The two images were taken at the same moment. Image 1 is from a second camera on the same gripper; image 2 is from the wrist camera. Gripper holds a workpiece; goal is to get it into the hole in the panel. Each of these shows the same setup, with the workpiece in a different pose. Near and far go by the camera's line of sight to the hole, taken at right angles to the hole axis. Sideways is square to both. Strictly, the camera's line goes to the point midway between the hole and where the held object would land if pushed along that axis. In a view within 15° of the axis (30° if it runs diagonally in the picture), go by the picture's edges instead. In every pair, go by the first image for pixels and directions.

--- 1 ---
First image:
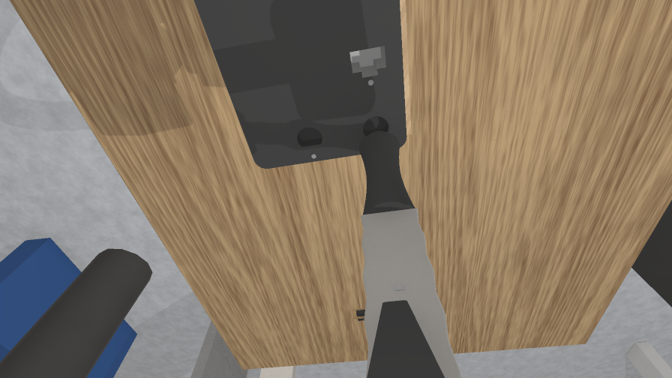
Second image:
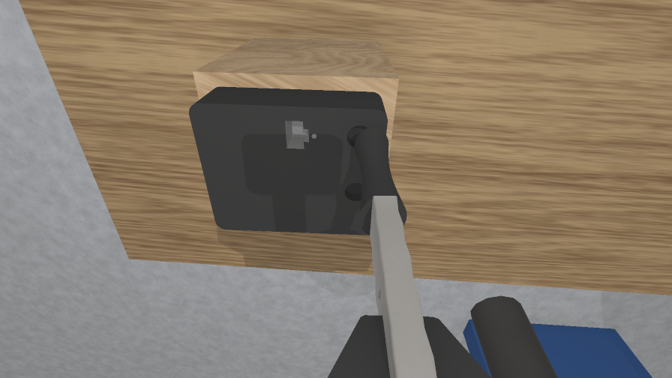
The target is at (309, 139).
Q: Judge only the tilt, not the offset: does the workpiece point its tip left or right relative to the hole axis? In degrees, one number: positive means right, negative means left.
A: 3

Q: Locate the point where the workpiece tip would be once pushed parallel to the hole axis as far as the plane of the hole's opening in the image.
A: (377, 138)

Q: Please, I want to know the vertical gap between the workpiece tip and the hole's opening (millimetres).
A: 2.0 mm

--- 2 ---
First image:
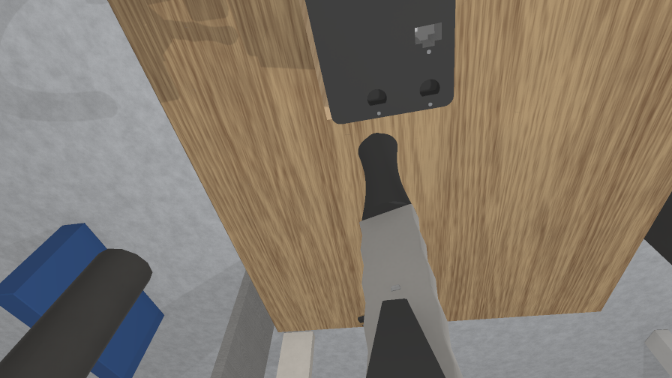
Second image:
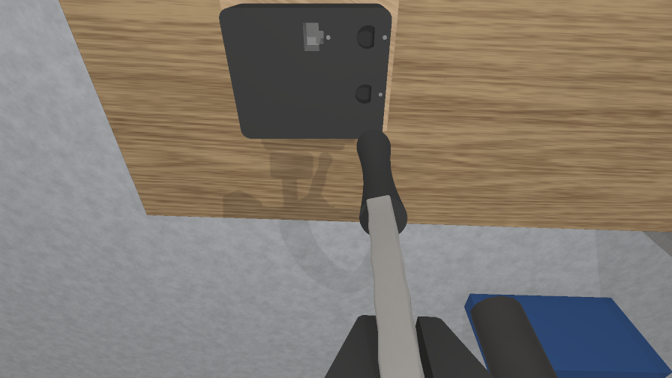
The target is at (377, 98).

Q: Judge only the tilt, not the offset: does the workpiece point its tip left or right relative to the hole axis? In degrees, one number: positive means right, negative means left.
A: 0

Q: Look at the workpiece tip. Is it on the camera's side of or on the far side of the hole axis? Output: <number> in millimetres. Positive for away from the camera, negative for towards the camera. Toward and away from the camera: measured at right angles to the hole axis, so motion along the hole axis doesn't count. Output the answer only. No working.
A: 0.2

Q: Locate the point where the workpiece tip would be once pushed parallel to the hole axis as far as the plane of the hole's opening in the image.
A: (369, 100)

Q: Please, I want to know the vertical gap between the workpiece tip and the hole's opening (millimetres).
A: 46.4 mm

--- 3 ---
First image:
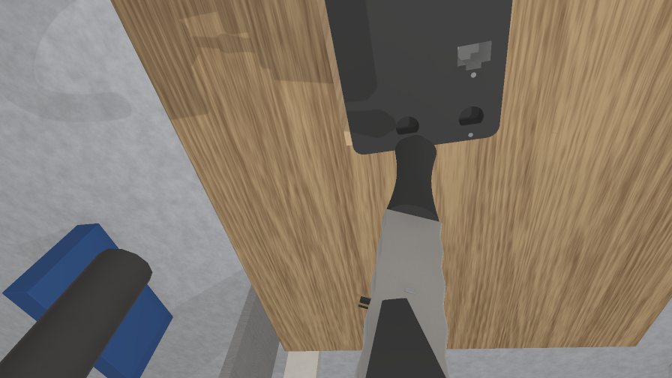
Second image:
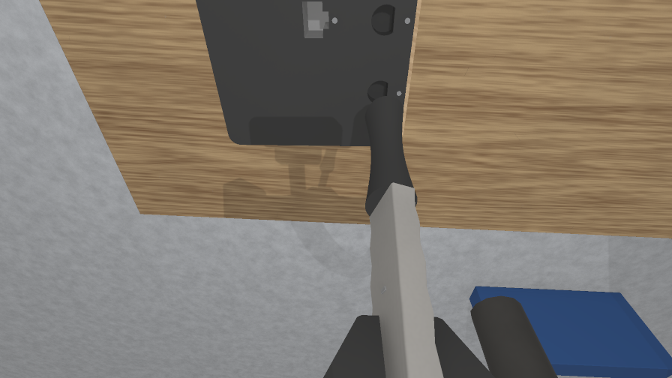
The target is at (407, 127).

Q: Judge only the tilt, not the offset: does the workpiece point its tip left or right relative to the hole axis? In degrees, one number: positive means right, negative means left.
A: 9

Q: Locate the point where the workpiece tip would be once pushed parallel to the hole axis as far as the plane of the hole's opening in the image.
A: (410, 126)

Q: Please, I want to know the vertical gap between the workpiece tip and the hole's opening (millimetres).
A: 17.4 mm
